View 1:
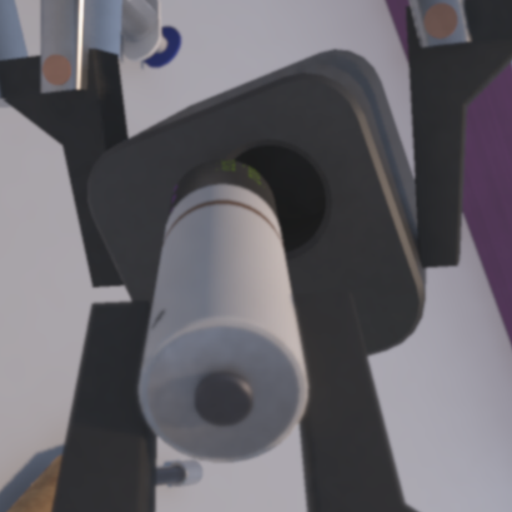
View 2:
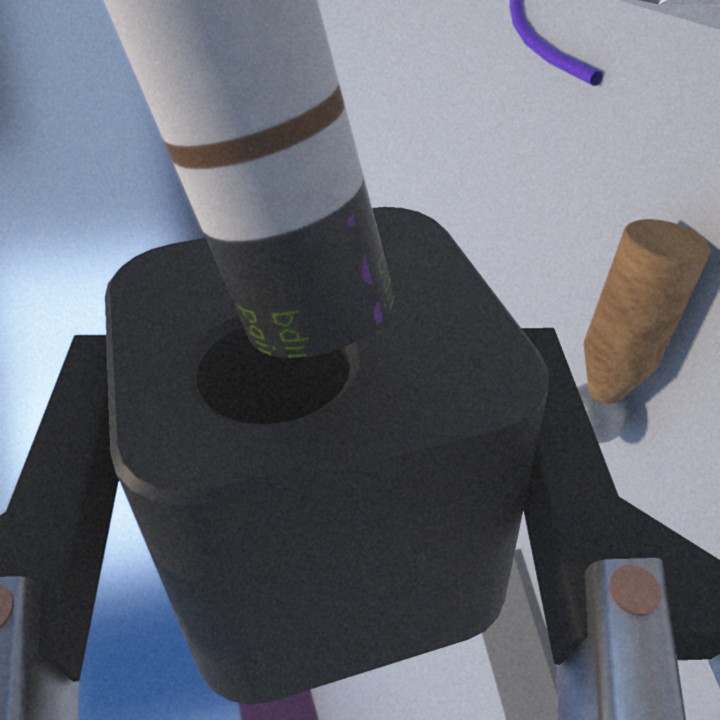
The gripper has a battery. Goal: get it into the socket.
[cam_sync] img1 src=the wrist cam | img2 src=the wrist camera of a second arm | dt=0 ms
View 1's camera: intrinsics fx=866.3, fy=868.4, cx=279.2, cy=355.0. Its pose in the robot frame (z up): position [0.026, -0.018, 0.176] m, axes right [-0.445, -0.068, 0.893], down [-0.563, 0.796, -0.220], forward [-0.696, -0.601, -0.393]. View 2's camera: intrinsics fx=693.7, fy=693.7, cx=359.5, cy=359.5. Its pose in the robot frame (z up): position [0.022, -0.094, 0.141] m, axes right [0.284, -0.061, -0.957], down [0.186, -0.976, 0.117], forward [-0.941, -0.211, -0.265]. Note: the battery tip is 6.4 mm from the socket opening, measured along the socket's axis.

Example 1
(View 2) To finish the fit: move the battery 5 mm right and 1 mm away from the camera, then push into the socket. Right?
No. That move goes the wrong way. Tilt the battery's tail end 11.6° right and 6.7° towards the camera, pivoting on its leading end. Move the battery 5 mm left and 1 mm away from the camera. Then slide it straight in.
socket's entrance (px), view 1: (270, 202)
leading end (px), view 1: (222, 211)
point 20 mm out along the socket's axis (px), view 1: (241, 242)
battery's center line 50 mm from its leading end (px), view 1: (223, 395)
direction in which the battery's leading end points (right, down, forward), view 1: [-0.06, -0.46, 0.89]
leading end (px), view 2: (321, 313)
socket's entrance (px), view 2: (272, 360)
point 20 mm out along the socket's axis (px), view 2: (244, 179)
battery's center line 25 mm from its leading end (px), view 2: (225, 35)
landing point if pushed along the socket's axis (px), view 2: (325, 363)
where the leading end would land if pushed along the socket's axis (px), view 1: (232, 199)
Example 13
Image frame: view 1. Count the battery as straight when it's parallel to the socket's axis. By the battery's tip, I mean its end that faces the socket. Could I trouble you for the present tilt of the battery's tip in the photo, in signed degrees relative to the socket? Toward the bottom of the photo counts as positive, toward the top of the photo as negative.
-3.6°
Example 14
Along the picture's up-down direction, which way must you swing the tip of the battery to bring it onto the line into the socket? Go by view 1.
Downward
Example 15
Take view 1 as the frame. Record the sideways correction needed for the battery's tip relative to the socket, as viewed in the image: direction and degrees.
Right, 12.8°
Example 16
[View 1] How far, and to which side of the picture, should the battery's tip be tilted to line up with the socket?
12.8° to the right
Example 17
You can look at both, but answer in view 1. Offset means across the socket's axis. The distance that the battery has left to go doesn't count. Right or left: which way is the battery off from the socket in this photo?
It's off to the left.
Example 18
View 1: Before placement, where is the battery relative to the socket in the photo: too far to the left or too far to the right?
It's too far to the left.
